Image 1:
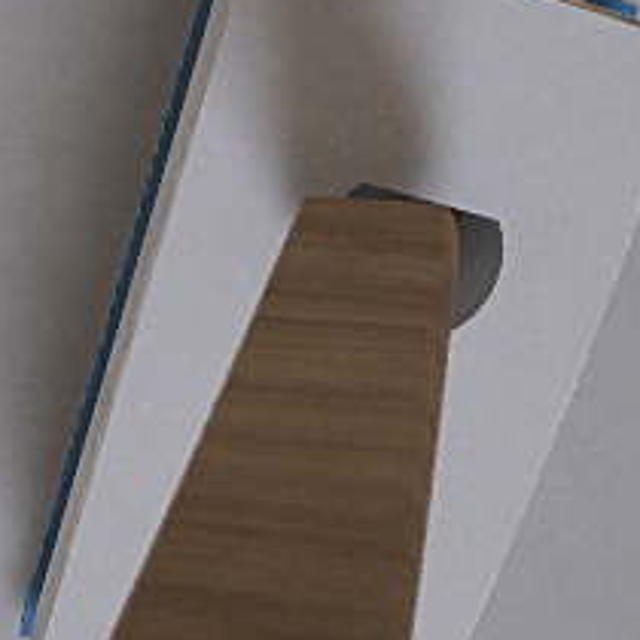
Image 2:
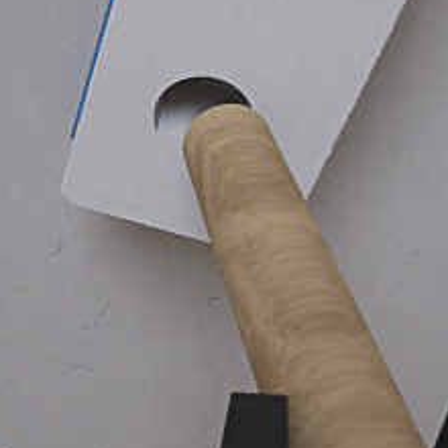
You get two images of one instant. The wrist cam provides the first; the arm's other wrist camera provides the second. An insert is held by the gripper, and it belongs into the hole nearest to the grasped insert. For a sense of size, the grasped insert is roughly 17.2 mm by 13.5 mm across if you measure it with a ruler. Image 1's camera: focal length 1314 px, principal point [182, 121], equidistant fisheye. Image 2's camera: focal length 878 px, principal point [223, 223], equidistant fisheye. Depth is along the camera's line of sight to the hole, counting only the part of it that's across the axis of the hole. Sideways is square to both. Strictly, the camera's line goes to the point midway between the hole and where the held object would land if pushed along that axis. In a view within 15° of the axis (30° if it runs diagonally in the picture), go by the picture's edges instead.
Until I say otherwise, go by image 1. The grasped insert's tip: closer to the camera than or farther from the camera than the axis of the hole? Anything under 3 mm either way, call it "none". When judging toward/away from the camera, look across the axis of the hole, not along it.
closer
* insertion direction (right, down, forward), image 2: [0.04, -0.65, 0.76]
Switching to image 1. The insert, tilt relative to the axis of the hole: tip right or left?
right
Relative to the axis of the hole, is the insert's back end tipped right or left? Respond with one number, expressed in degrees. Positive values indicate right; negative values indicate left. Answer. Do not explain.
-14.8
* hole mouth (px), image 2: [203, 119]
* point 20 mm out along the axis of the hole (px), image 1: [449, 320]
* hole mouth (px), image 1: [413, 255]
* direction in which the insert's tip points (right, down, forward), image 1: [0.23, -0.30, 0.93]
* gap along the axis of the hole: 4.3 mm
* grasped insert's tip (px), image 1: [374, 245]
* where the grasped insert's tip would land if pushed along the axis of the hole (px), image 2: [227, 131]
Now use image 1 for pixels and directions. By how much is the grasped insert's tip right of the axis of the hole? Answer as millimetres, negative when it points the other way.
-3.0
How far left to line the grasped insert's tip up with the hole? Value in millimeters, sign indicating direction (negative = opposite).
-3.0
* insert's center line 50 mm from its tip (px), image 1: [297, 530]
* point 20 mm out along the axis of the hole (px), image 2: [196, 182]
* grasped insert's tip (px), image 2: [226, 144]
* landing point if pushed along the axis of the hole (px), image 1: [368, 233]
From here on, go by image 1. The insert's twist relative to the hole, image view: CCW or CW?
CCW
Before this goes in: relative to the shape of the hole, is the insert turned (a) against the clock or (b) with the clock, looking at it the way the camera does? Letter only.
a
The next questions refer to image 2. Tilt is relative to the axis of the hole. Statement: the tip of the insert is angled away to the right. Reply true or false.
false
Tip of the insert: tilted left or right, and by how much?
Left by 13.2°
